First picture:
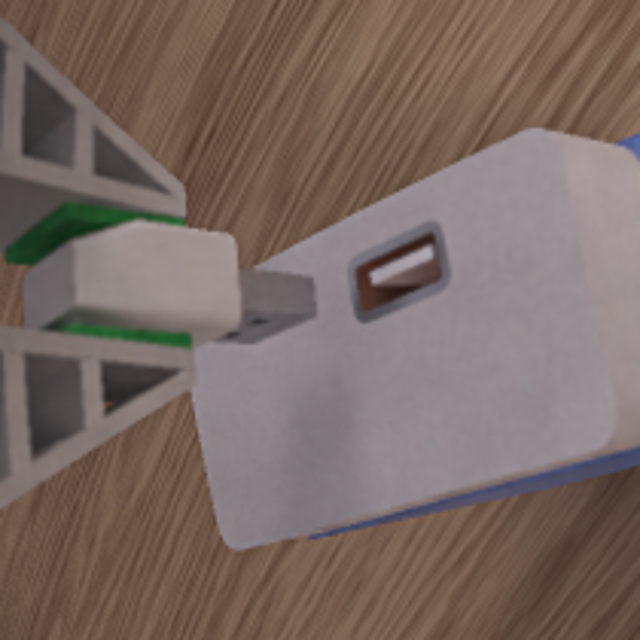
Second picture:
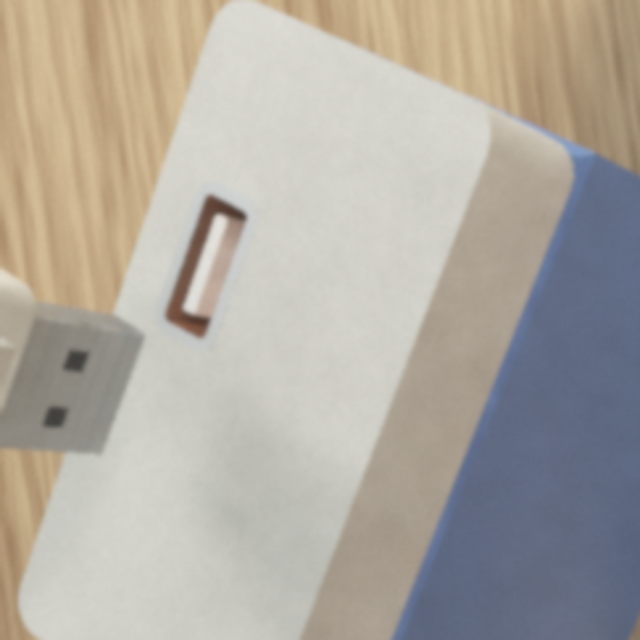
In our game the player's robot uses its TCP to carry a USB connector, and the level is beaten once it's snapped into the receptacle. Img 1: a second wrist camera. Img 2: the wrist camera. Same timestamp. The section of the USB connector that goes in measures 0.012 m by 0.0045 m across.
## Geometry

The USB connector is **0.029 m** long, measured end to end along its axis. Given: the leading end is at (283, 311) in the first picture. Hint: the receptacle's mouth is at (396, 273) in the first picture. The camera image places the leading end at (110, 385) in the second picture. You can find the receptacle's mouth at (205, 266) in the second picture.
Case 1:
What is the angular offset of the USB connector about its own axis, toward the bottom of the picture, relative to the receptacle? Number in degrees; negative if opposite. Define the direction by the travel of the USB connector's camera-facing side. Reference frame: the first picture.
1

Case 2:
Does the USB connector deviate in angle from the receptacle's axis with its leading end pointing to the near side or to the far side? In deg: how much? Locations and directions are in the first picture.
1° to the near side

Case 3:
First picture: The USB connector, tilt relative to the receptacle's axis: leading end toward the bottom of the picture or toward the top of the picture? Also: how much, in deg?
5° down

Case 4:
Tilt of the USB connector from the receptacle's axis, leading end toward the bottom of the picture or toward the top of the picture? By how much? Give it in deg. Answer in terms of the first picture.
5° down

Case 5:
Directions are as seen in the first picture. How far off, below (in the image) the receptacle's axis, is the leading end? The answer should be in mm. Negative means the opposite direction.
4

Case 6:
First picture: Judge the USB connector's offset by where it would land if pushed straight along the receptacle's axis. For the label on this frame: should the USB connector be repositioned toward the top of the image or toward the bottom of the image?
Top

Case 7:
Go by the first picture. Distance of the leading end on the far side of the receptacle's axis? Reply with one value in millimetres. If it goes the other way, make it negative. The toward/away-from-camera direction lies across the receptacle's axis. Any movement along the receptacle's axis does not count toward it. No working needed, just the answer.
12

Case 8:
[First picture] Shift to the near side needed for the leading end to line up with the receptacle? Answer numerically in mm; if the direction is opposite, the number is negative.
12

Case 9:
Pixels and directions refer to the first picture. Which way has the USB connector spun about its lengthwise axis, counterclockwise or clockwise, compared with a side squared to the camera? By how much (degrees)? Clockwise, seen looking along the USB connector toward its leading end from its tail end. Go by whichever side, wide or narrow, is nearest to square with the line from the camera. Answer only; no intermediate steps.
19° counterclockwise
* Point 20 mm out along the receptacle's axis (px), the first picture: (250, 269)
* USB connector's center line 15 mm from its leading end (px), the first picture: (170, 300)
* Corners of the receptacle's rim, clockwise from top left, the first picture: (353, 267), (434, 230), (443, 279), (362, 314)
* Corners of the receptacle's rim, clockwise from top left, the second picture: (207, 191), (249, 213), (204, 341), (162, 319)
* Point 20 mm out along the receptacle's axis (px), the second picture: (4, 225)
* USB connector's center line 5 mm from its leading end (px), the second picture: (57, 378)
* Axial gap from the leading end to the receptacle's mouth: 6 mm
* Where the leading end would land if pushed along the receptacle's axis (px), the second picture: (167, 389)
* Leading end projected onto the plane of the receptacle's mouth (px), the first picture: (325, 310)
